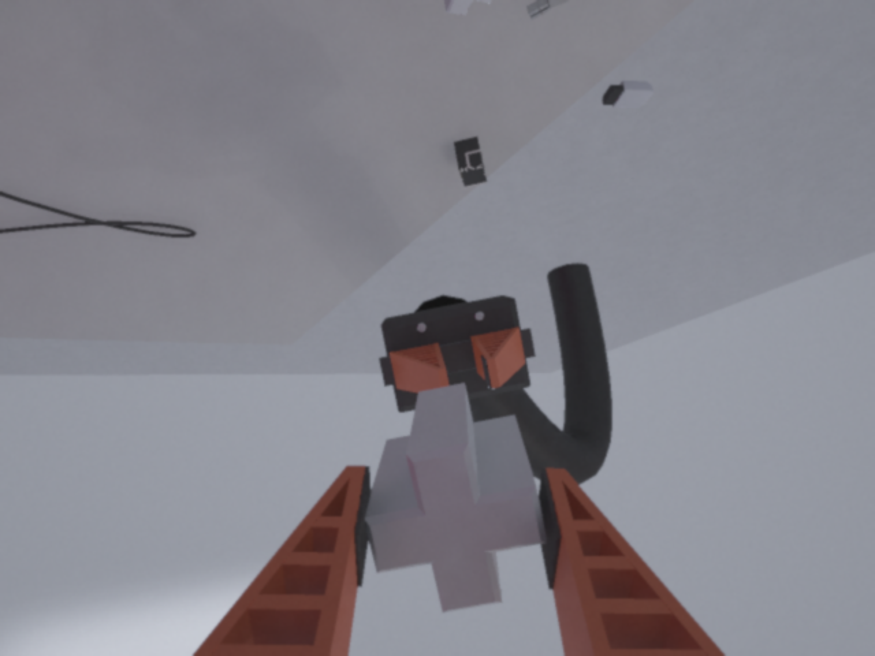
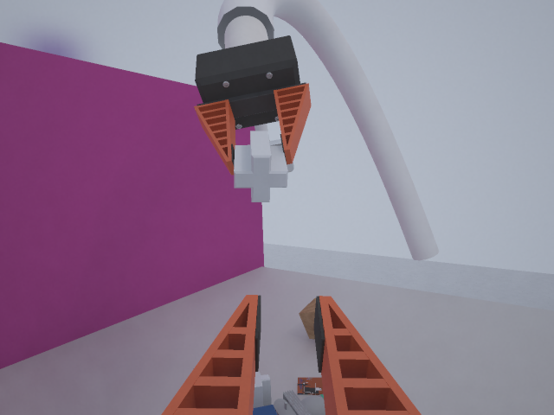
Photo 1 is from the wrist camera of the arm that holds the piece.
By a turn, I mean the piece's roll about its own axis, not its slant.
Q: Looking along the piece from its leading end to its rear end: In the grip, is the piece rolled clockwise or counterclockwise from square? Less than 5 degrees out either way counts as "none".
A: clockwise
